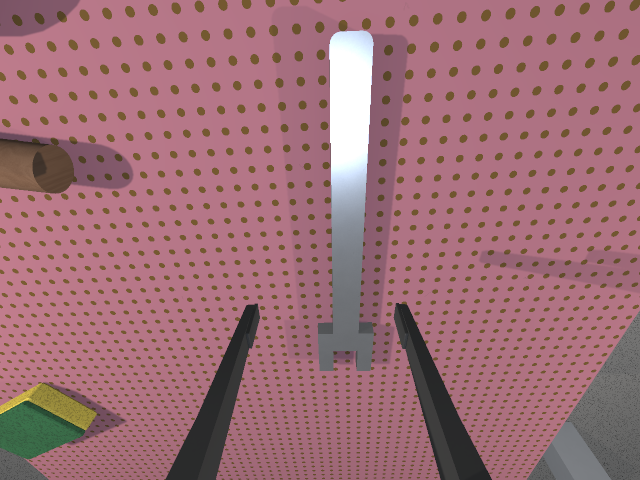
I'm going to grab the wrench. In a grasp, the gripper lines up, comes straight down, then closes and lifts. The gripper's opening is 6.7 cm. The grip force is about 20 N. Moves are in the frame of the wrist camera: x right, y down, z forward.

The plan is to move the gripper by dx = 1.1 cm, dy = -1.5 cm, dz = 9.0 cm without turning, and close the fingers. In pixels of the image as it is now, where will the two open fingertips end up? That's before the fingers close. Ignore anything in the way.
[296, 264] and [379, 264]

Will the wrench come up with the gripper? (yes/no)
yes

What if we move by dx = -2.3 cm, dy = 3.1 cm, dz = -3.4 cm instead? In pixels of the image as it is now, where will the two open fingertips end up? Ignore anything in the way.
[178, 413] and [355, 414]

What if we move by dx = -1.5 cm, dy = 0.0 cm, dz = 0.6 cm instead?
[233, 307] and [362, 307]

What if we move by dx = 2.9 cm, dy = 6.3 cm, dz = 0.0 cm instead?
[317, 437] and [453, 438]

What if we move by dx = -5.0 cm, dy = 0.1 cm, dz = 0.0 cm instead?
[158, 312] and [292, 312]
